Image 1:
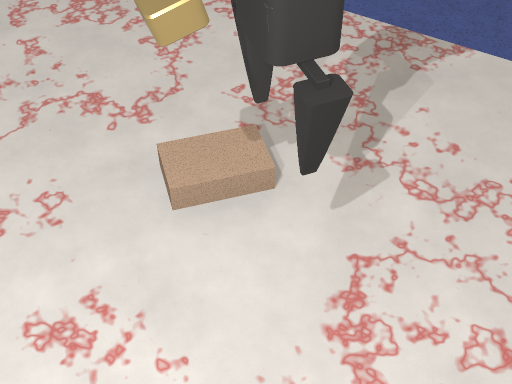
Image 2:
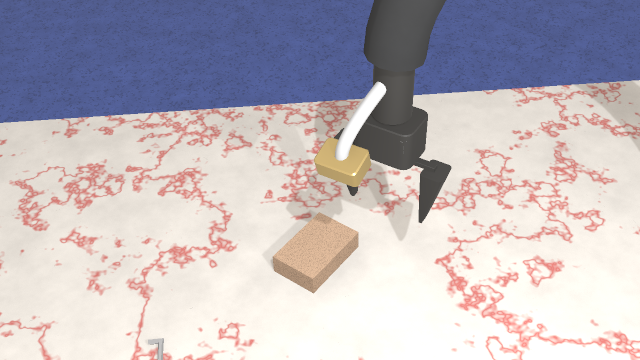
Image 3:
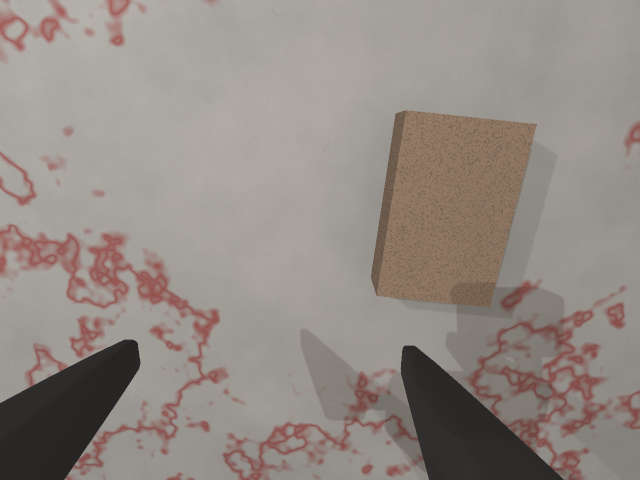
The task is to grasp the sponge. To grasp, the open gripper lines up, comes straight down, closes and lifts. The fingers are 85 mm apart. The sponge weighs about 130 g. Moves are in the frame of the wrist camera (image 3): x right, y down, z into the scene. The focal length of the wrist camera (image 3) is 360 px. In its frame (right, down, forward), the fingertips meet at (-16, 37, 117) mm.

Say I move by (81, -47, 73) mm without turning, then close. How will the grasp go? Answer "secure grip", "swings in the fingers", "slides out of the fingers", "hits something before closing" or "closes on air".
secure grip

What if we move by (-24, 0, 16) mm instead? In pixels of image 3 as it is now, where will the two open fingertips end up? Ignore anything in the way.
(95, 339) and (325, 343)

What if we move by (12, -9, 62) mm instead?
(224, 296) and (396, 299)

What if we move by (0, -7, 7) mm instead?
(149, 326) and (397, 331)

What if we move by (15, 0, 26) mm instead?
(209, 332) and (424, 337)

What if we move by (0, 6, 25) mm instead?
(171, 349) and (386, 353)

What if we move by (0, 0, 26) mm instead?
(172, 332) and (386, 336)

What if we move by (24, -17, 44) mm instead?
(241, 282) and (431, 286)

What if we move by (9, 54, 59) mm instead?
(218, 425) and (392, 429)
